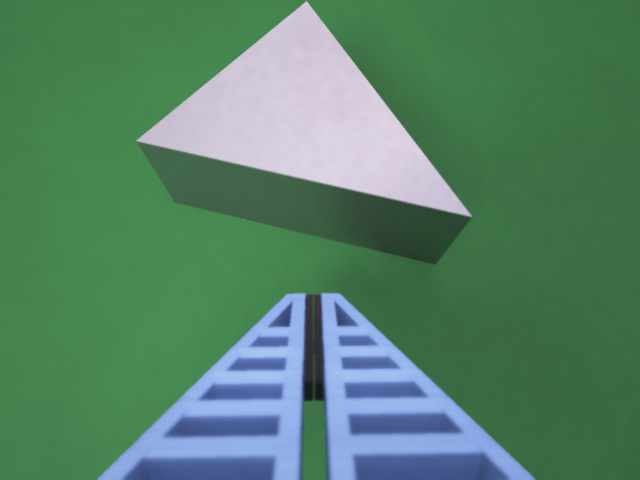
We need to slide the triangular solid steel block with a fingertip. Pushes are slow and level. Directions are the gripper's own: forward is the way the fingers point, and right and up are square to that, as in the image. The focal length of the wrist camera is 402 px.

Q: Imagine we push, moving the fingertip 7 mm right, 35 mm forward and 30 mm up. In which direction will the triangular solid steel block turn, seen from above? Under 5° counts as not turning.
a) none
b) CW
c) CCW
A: c

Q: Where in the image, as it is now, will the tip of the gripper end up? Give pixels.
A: (334, 152)

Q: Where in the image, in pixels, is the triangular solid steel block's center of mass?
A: (302, 145)

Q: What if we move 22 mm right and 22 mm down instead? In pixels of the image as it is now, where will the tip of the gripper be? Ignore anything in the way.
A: (394, 370)
